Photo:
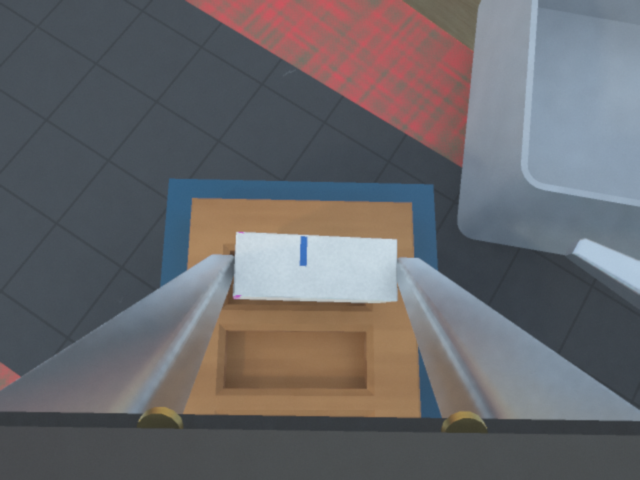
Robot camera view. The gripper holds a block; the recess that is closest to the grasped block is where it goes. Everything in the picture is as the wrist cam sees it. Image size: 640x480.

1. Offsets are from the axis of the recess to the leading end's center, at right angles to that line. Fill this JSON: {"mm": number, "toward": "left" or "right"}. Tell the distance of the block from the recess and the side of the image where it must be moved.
{"mm": 3.0, "toward": "left"}
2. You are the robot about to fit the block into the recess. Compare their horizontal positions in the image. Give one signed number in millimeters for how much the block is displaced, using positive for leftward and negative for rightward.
-3.0 mm
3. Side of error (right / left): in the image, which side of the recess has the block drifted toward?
Right
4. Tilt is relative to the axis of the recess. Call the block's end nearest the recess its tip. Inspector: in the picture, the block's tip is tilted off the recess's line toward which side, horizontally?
Left
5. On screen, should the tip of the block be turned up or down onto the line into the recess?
down
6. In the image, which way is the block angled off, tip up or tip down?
Tip up
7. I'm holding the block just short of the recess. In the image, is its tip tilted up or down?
Up
